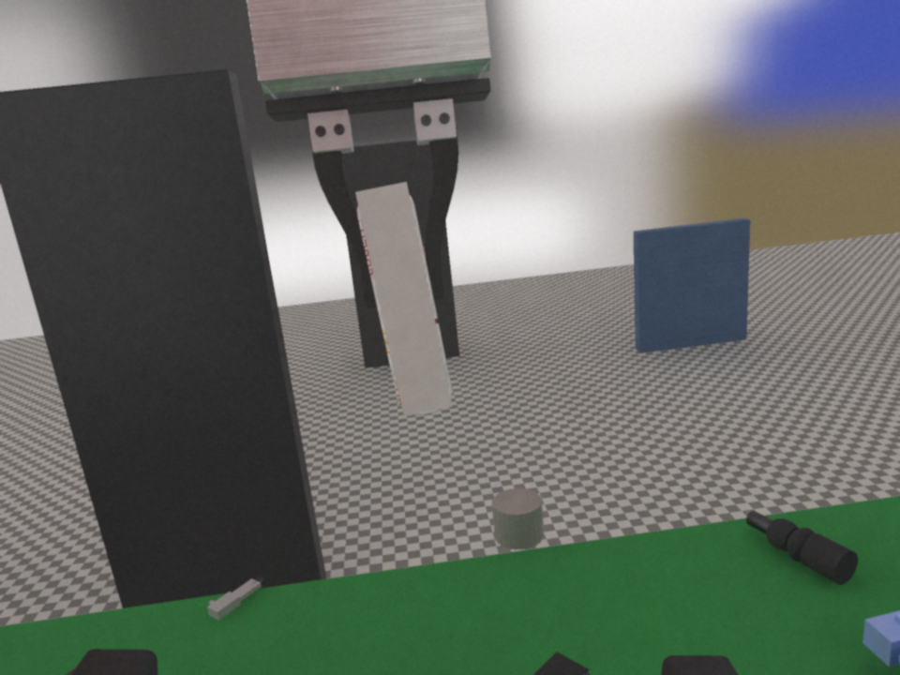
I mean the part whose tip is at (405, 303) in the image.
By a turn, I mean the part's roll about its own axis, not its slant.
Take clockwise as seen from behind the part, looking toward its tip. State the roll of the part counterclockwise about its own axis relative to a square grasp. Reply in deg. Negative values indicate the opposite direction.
-5
